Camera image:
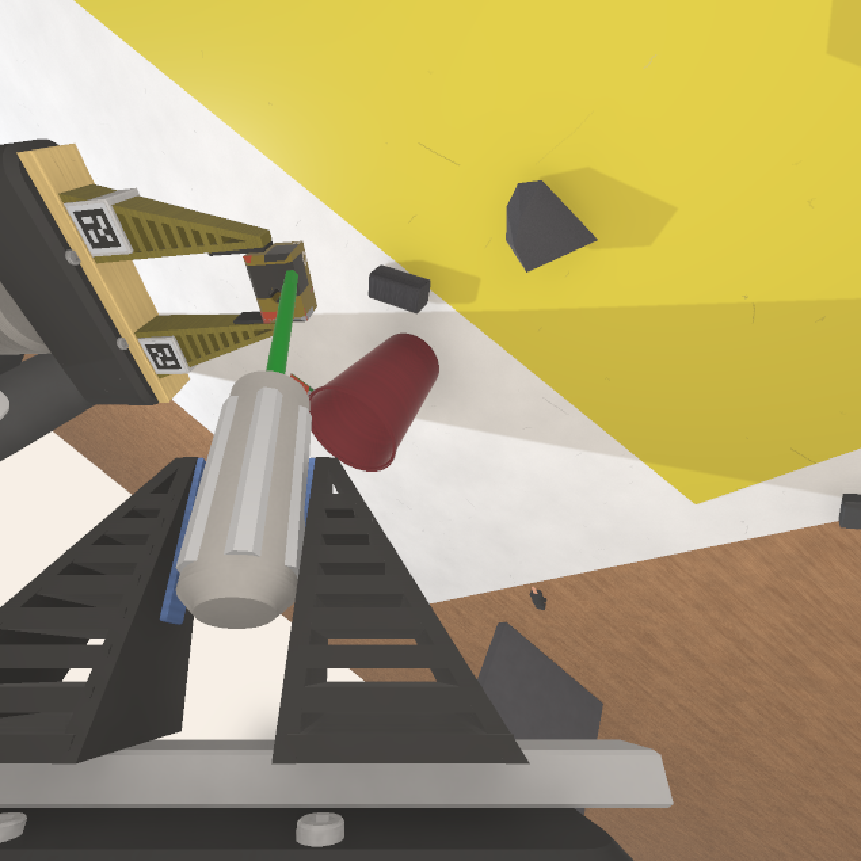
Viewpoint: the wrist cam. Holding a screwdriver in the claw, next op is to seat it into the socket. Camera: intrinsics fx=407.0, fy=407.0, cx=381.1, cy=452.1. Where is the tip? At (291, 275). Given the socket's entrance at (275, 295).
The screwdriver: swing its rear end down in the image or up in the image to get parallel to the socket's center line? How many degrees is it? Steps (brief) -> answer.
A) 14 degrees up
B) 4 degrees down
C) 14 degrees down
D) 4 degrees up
Tip at (291, 275)
50 mm back along its center line: (277, 358)
If it were straight, that would be at (229, 345)
The difference has a component of 13.3 px down in the image
At about 3.58 px/mm, that's 13.3 / 3.58 = 3.7 mm
Its rear end leans asin(3.7 / 50) = 4° that way, so its tip points up in the image
Final answer: D
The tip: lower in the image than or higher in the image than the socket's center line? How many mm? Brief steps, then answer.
Tip at (291, 275), socket at (275, 295)
Gap along the axis ≈ 0.9 mm
Pushed straight in, it lands at (292, 275)
Its miss has a component of 22.3 px up in the image
Scale that way ≈ 2.9 px/mm
Offset = 22.3 / 2.9 = 7.7 mm
Final answer: 7.7 mm higher
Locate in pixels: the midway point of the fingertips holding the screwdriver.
(260, 464)
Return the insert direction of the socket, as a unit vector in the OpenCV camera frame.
[0.16, -0.67, 0.73]
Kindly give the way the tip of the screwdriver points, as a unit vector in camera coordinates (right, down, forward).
[-0.08, -0.73, 0.68]
